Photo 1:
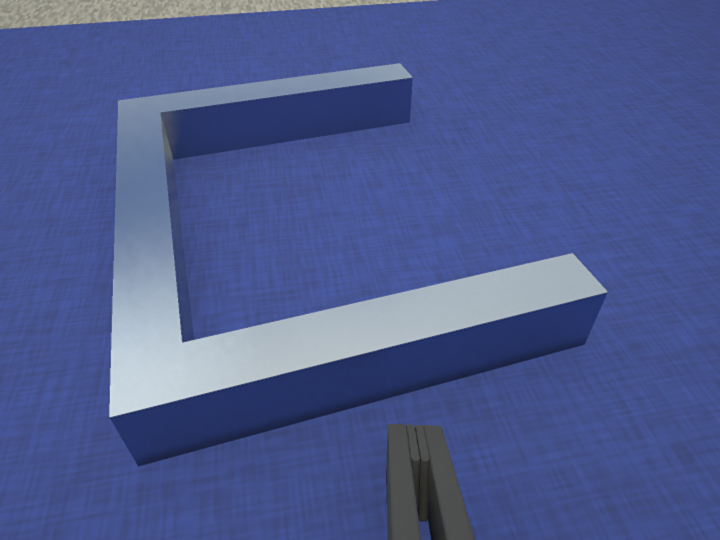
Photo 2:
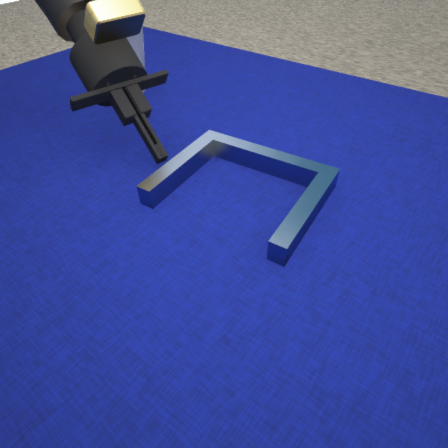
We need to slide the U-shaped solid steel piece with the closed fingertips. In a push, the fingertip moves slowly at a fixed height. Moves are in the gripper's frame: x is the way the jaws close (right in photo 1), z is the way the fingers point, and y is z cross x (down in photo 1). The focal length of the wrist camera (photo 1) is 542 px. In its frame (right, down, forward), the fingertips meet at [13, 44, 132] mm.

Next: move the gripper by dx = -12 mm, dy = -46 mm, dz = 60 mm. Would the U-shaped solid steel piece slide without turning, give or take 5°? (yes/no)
no

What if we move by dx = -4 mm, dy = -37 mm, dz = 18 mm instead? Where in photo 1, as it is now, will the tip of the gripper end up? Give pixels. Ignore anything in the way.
[398, 288]

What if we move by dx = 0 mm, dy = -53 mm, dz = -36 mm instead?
[437, 244]

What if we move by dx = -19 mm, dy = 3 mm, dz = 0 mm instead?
[335, 462]

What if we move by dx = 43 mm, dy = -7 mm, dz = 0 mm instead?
[596, 430]

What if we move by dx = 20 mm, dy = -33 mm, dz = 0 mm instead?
[505, 319]

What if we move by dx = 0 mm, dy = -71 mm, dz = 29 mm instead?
[415, 165]
